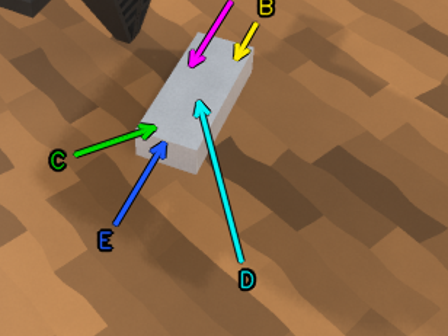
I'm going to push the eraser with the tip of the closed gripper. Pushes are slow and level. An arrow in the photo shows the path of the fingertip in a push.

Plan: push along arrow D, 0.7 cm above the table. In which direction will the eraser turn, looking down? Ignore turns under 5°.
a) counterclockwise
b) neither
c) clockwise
c
